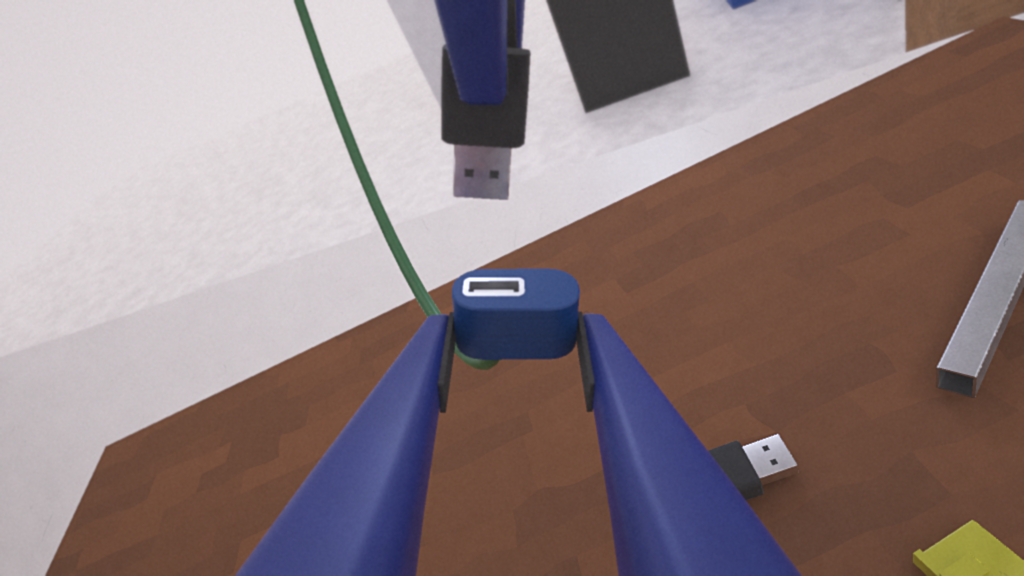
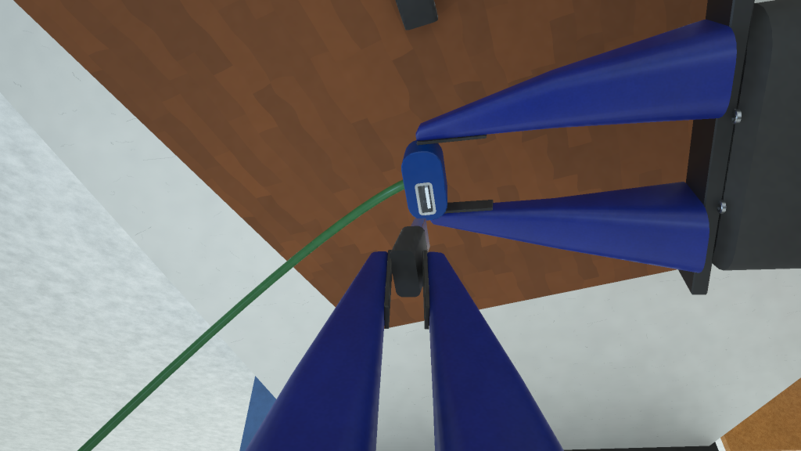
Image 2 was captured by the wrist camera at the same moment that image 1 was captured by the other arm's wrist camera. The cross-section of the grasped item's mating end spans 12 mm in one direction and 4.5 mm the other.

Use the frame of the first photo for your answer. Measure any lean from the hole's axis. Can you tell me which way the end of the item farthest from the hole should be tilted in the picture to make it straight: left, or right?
Left

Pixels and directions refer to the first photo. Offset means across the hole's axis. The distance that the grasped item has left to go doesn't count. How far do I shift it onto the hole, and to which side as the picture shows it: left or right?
2 mm to the right

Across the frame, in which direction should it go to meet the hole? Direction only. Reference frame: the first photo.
right

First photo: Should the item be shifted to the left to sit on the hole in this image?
No

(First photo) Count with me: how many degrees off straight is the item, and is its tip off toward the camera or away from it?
6.5 degrees, toward the camera.

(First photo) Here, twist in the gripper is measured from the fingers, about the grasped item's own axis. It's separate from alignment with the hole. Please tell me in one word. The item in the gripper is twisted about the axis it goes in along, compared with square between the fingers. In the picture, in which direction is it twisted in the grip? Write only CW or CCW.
CCW
